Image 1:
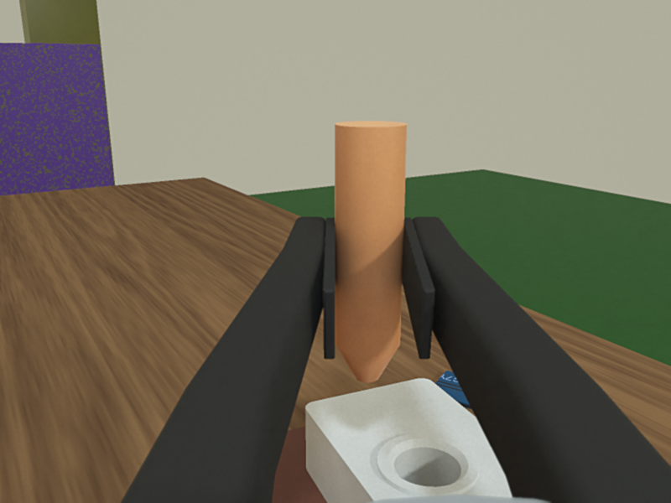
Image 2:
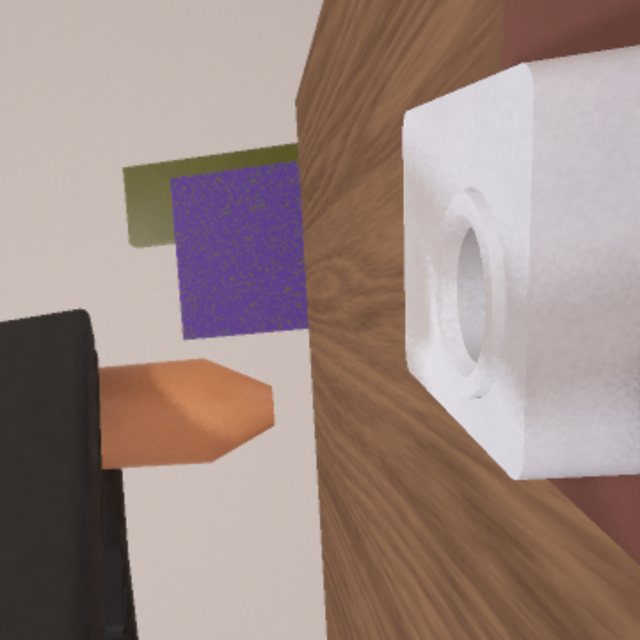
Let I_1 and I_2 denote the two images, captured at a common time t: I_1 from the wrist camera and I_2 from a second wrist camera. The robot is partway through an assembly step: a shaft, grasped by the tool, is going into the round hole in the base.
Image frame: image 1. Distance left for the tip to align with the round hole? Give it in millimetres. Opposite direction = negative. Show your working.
Tip at (366, 376), round hole at (427, 461)
Gap along the axis ≈ 25.2 mm
Pushed straight in, it lands at (365, 460)
Its miss has a component of 62.2 px left
Scale that way ≈ 3.7 px/mm
Offset = 62.2 / 3.7 = 16.8 mm
Final answer: -16.8
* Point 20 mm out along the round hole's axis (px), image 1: (430, 395)
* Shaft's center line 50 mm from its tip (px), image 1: (369, 187)
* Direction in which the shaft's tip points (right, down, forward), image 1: [0.00, 0.96, 0.28]
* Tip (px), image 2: (273, 405)
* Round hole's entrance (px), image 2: (460, 296)
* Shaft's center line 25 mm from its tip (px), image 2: (115, 417)
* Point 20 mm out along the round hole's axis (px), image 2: (307, 311)
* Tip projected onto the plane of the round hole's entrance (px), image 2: (447, 393)
